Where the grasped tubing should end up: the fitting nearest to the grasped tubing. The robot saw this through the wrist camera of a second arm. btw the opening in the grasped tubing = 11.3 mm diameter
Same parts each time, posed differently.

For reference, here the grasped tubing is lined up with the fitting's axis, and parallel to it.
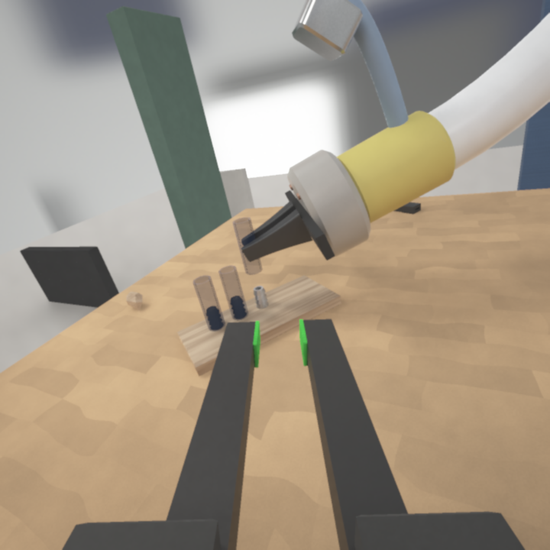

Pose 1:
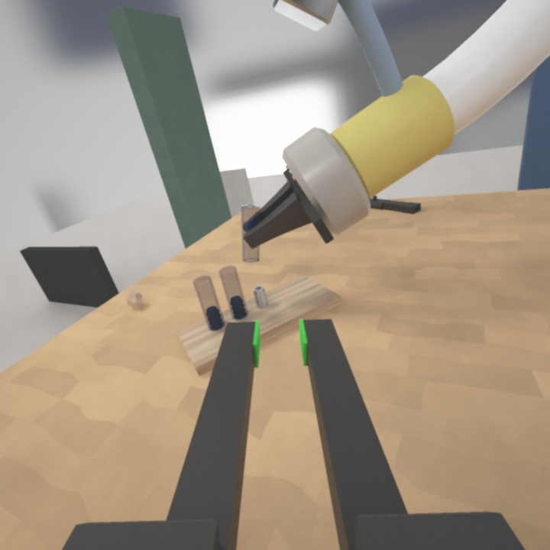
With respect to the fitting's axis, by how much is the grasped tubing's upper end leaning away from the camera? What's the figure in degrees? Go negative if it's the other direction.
9
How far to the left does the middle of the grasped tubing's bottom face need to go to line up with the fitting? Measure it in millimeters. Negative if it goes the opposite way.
-0.2
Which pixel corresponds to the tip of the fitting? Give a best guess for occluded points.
[258, 288]
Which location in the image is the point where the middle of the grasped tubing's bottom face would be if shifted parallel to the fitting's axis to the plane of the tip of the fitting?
[257, 286]
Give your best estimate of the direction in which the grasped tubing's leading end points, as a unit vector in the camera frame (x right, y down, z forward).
[0.00, 0.96, 0.27]

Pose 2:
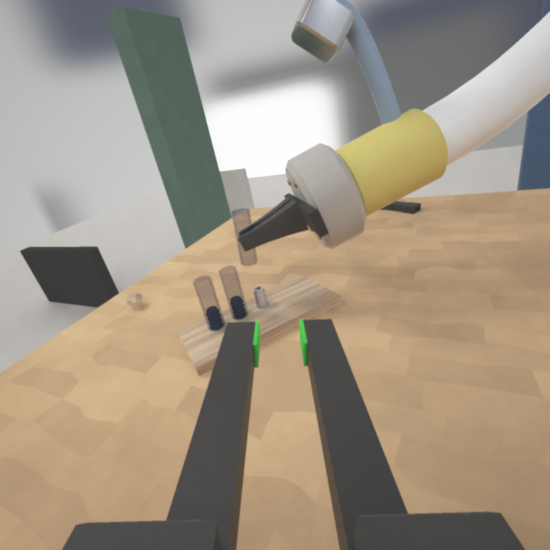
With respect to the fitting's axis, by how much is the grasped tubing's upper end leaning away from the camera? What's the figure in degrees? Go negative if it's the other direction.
0
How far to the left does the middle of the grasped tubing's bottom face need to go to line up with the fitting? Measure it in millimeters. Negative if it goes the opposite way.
-2.2
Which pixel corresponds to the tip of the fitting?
[258, 288]
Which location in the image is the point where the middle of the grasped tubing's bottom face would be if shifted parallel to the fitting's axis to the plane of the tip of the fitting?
[255, 286]
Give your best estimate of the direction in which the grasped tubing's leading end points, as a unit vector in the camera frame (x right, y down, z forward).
[0.12, 0.89, 0.43]

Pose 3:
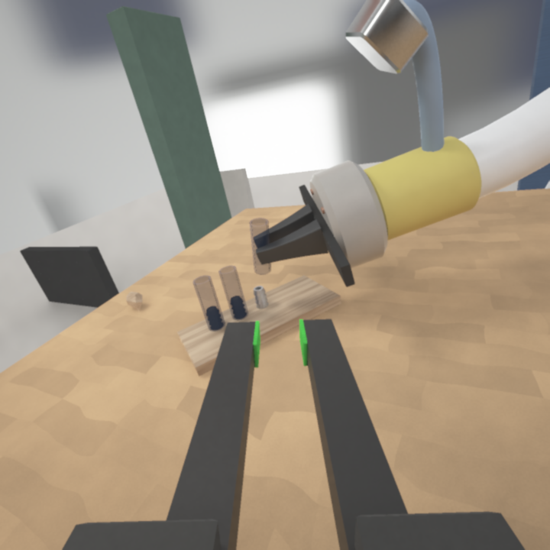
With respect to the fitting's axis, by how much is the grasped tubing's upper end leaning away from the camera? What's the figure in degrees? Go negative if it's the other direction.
-11
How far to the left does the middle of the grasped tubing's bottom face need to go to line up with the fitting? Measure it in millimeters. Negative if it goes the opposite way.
7.1
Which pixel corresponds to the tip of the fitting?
[258, 288]
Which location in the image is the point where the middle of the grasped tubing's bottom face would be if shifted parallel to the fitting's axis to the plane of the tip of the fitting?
[266, 286]
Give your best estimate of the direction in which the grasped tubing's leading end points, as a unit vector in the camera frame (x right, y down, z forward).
[0.05, 0.81, 0.59]

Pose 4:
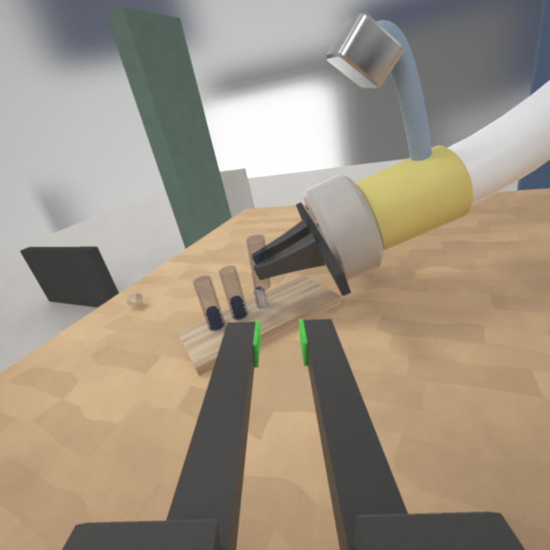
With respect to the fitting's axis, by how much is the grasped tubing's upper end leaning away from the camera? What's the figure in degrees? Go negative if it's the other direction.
-6
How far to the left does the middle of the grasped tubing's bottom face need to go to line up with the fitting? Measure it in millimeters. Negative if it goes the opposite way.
3.7
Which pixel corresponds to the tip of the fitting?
[258, 288]
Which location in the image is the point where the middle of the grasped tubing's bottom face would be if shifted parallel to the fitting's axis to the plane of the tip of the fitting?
[263, 289]
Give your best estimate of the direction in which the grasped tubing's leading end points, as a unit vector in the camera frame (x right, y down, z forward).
[0.10, 0.85, 0.52]

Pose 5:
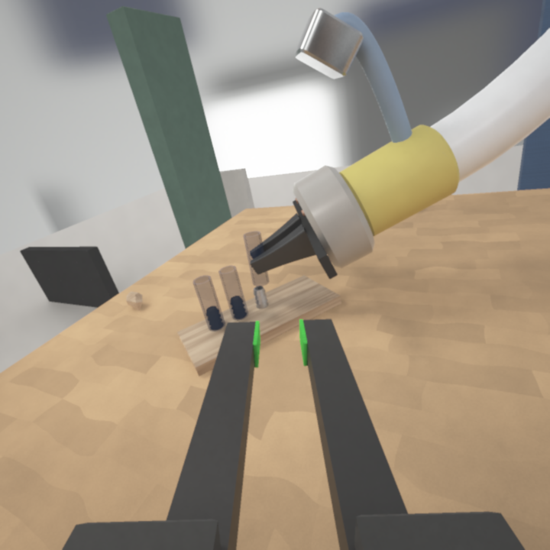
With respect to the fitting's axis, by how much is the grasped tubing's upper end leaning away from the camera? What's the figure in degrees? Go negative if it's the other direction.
2
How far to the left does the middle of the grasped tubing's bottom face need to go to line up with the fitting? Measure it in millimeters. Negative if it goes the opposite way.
3.4
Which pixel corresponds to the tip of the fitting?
[258, 288]
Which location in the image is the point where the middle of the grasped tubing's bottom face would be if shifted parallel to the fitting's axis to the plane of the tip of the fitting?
[261, 285]
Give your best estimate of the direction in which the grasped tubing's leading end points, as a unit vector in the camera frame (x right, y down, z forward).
[0.15, 0.90, 0.40]

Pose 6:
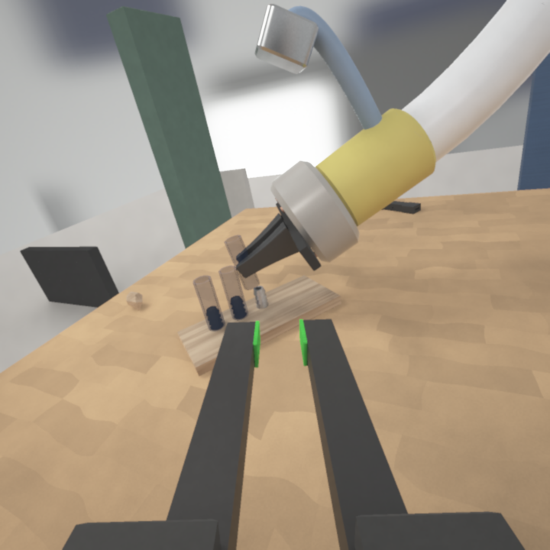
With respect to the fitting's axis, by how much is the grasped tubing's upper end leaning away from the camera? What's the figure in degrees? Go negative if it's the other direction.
1
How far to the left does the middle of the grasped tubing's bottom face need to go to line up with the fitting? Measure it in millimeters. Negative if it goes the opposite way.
-4.5
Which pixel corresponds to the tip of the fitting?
[258, 288]
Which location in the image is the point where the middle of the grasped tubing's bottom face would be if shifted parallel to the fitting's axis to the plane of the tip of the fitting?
[253, 289]
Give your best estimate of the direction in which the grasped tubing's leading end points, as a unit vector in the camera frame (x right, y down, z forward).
[0.32, 0.85, 0.42]

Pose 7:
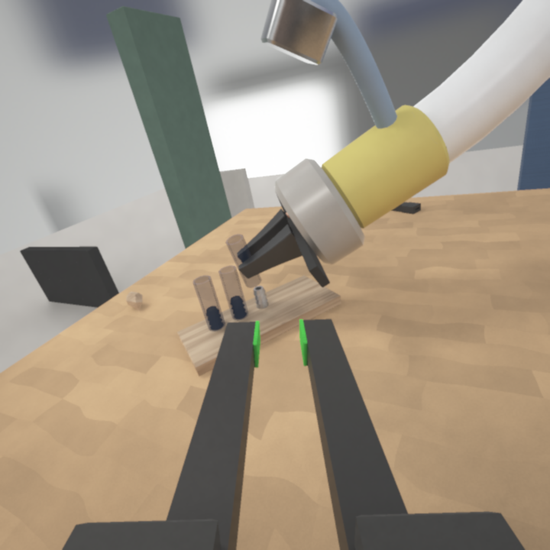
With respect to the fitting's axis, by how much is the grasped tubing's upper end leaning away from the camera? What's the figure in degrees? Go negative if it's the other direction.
-9
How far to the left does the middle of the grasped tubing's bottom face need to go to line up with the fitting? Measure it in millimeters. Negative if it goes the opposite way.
-2.6
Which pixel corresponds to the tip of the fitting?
[258, 288]
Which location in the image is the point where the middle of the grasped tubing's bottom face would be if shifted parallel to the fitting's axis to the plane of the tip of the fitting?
[255, 288]
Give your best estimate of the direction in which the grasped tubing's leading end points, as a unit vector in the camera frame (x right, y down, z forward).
[0.30, 0.76, 0.58]
